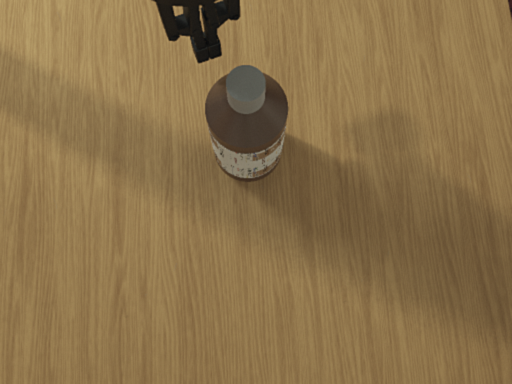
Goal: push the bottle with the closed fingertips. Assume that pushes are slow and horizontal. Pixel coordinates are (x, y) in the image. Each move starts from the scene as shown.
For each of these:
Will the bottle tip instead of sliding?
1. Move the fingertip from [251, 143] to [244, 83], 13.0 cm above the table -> Yes.
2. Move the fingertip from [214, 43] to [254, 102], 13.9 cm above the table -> Yes.
